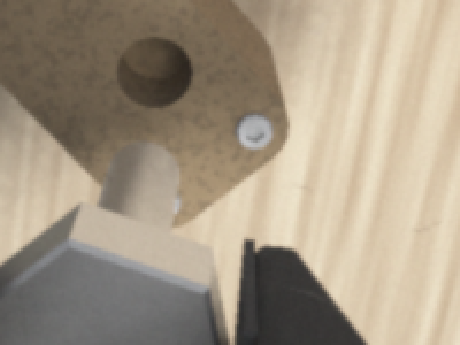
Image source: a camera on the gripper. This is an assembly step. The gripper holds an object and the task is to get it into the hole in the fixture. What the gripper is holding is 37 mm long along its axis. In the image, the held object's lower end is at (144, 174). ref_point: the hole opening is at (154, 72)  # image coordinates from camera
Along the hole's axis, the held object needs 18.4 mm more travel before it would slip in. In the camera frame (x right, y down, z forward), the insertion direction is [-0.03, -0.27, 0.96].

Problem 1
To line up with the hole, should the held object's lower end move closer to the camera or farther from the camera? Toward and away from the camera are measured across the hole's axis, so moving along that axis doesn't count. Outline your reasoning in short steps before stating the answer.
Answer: Tip at (144, 174), hole at (154, 72)
Gap along the axis ≈ 18.4 mm
Pushed straight in, it lands at (149, 111)
Its miss has a component of 39.3 px farther from the camera
Scale that way ≈ 6.58 px/mm
Offset = 39.3 / 6.58 = 6.0 mm
Answer: closer
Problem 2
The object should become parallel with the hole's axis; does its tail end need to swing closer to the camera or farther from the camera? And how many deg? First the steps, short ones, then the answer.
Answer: If it were straight, the object would be seen about 28° from end-on
It's seen about 27° from end-on
Its tail end leans 28 - 27 = 1° closer to the camera, so its tip points farther from the camera
Answer: farther, 1 deg
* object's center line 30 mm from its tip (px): (109, 321)
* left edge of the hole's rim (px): (116, 70)
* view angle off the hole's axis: 22 deg
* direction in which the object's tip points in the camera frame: [0.04, -0.23, 0.97]
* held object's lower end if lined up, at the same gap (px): (150, 130)
